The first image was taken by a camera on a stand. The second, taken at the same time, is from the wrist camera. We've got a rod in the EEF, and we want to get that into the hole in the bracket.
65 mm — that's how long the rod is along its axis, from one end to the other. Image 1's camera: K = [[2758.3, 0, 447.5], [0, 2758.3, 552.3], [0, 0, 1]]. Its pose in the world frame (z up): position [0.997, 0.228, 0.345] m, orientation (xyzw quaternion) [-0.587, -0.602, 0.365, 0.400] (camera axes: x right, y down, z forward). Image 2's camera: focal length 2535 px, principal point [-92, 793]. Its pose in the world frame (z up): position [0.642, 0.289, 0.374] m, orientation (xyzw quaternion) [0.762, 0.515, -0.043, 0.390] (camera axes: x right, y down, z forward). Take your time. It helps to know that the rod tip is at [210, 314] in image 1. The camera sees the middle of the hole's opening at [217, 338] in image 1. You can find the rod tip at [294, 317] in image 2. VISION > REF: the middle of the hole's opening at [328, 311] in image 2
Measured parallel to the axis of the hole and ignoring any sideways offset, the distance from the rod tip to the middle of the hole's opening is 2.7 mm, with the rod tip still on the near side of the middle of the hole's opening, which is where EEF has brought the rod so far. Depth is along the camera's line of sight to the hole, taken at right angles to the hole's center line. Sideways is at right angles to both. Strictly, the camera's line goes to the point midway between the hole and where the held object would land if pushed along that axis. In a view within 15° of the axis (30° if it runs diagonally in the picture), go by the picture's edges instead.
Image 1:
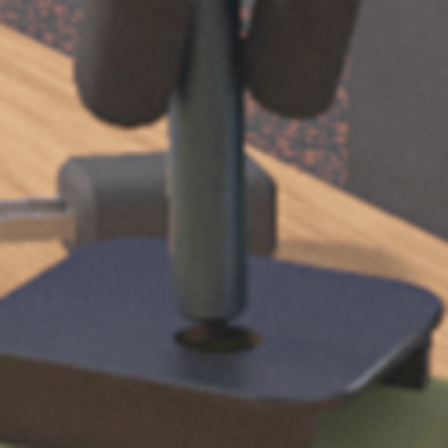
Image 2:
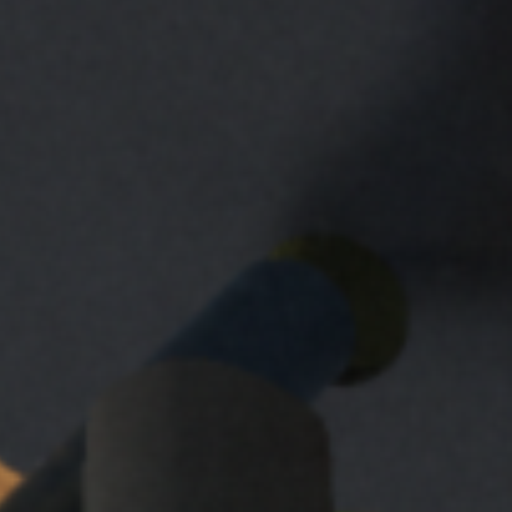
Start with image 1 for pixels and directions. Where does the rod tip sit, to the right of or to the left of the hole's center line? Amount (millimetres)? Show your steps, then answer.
Tip at [210, 314], hole at [217, 338]
Gap along the axis ≈ 2.7 mm
Pushed straight in, it lands at [210, 335]
Its miss has a component of 7.4 px to the left
Scale that way ≈ 8.32 px/mm
Offset = 7.4 / 8.32 = 0.9 mm
So: Left, 0.9 mm
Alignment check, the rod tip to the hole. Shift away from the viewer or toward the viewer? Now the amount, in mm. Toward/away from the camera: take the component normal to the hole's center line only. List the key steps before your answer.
Image 1: tip at [210, 314], hole at [217, 338]
Image 2: tip at [294, 317], hole at [328, 311]
Let g be the gap along the axis, d the offset away from image 1's camera, and s the offset to the right in image 1
s ≈ -0.9 mm
In image 1 it looks 2.9 mm out along the axis: 0.94 g + 0.35 d = 2.9
In image 2 it looks -1.4 mm across the axis (right is positive): -0.91 d + 0.41 s = -1.4
Solving: g = 2.7 mm, d = 1.1 mm
So: Toward, 1.1 mm
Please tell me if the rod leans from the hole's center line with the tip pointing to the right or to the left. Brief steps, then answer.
Tip at [210, 314]
30 mm back along its center line: [204, 68]
If it were straight, that would be at [215, 70]
The difference has a component of 10.4 px to the left
At about 8.65 px/mm, that's 10.4 / 8.65 = 1.2 mm
Its back end leans asin(1.2 / 30) = 2° that way, so its tip points to the right
So: Right
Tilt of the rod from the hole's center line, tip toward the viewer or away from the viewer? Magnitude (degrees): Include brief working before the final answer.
If it were straight, the rod would be seen about 70° from end-on
It's seen about 71° from end-on
Its back end leans 71 - 70 = 1° away from the viewer, so its tip points toward the viewer
So: Toward, 1°
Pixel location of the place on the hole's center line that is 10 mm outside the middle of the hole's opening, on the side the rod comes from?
[219, 259]
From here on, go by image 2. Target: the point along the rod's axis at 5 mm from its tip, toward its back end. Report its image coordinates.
[262, 350]
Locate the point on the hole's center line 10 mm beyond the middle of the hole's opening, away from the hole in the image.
[272, 377]
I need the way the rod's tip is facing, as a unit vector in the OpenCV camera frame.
[0.51, -0.54, 0.67]
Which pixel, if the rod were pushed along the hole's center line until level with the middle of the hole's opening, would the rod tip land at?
[309, 300]
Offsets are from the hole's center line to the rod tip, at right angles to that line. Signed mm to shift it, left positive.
-1.4 mm
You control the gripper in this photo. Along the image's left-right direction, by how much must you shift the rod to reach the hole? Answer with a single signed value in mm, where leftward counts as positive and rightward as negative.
-1.4 mm
